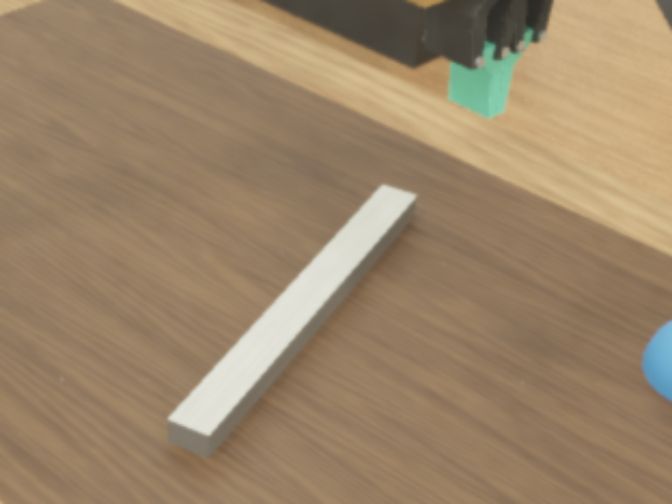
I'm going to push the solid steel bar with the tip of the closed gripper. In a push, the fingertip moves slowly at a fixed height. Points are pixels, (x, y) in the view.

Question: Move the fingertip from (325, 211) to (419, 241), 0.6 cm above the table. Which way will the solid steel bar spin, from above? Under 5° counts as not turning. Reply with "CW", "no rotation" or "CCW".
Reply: CW
